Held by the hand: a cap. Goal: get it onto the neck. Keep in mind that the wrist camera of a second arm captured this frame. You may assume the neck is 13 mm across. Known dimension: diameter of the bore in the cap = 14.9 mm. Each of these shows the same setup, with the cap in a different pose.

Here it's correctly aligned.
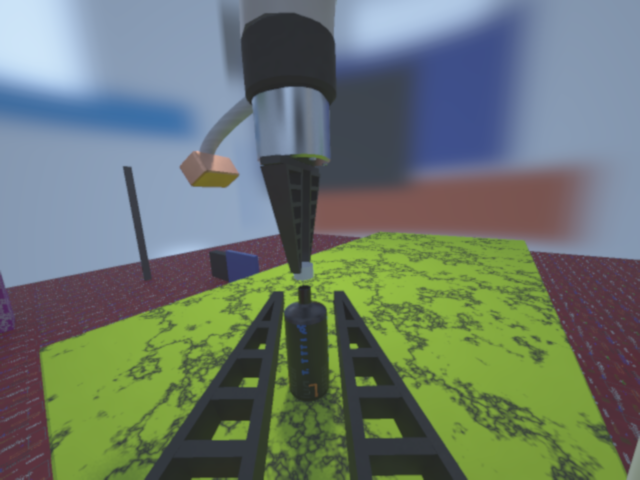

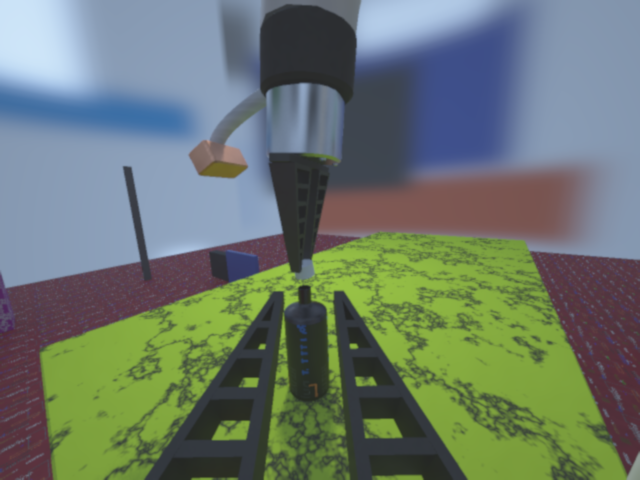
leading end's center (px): x=305, y=275
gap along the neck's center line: 12.2 mm

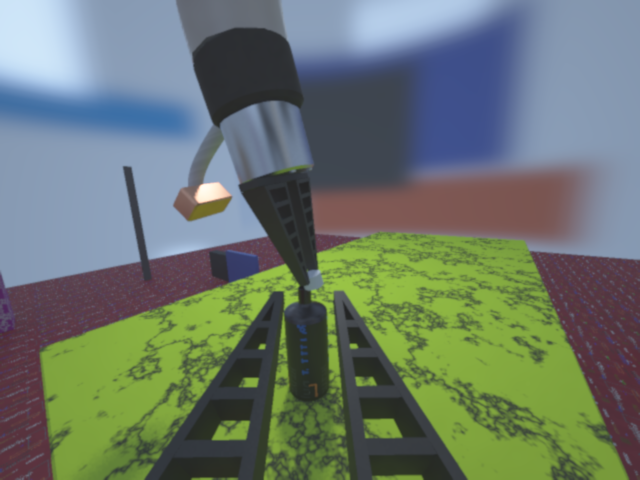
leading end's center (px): x=314, y=285
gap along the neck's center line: 2.3 mm

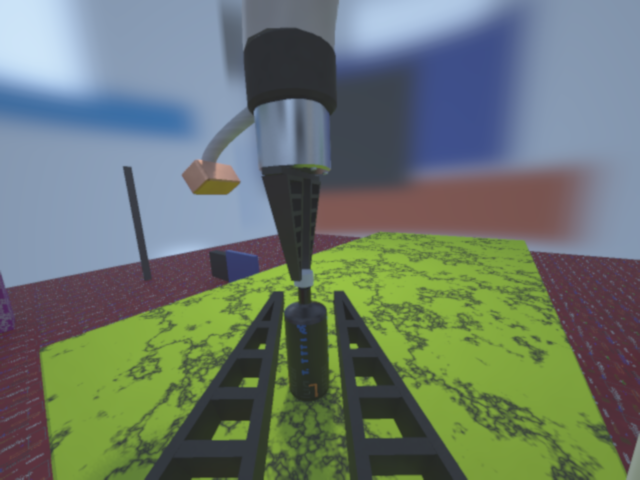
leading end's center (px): x=303, y=284
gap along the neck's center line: 3.1 mm

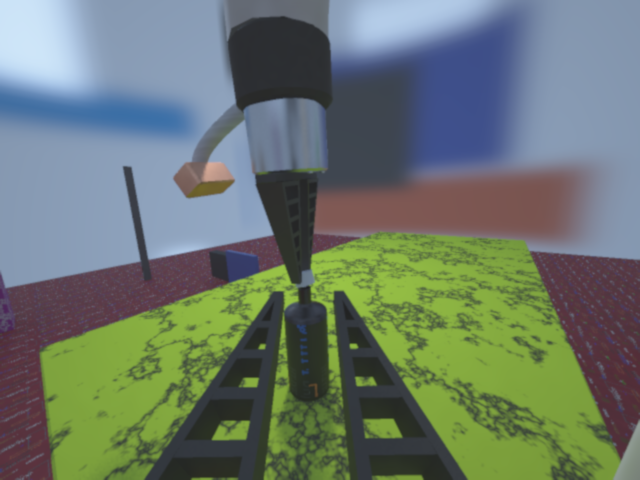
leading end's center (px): x=305, y=284
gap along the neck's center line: 3.0 mm

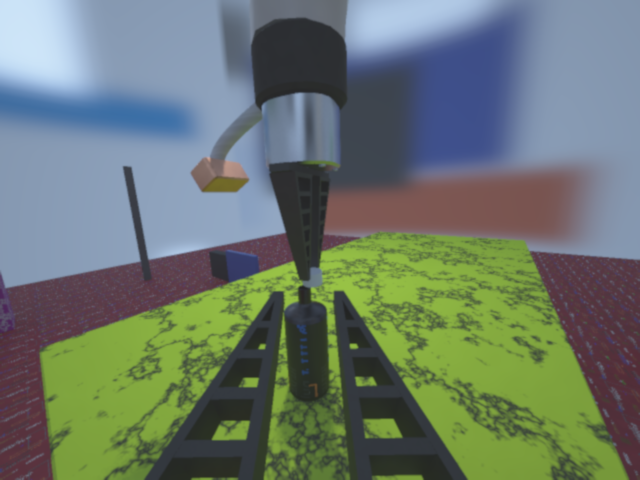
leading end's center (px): x=312, y=283
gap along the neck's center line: 5.0 mm

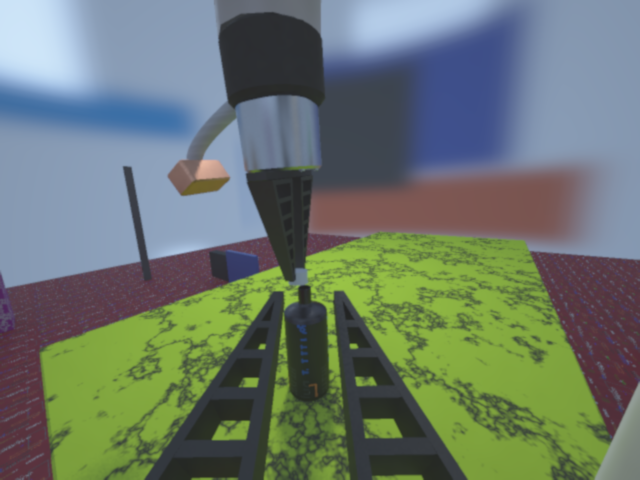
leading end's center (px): x=298, y=282
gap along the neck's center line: 4.3 mm

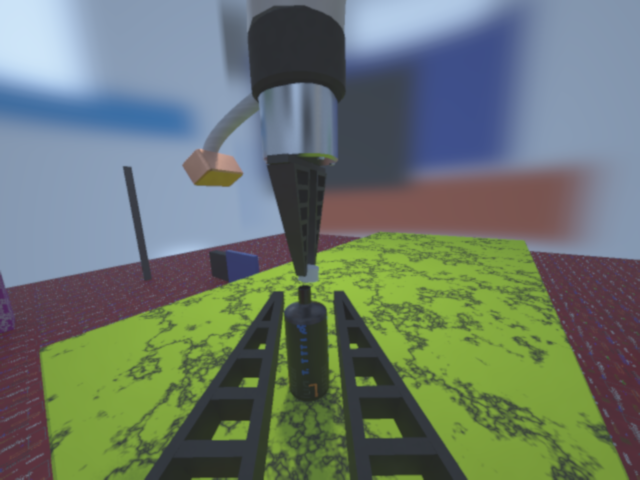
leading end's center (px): x=308, y=279
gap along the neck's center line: 9.8 mm
